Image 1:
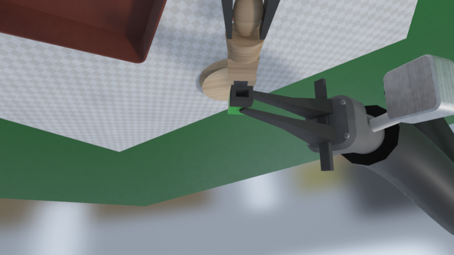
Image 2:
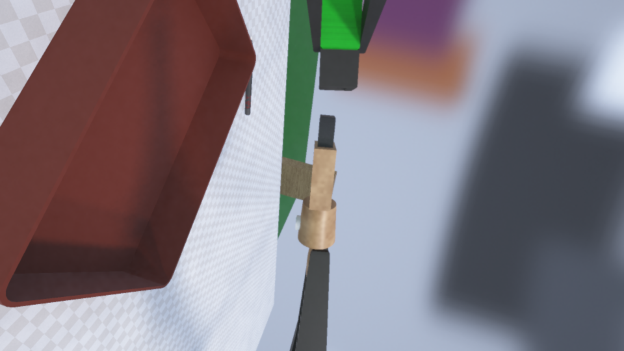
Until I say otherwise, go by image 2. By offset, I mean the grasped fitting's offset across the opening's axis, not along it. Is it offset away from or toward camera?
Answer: Away
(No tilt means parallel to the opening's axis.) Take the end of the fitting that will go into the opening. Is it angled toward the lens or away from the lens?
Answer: Toward the lens
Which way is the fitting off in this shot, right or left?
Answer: It's off to the left.
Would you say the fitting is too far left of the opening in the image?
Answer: Yes
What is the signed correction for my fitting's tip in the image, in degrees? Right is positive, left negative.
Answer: -3°
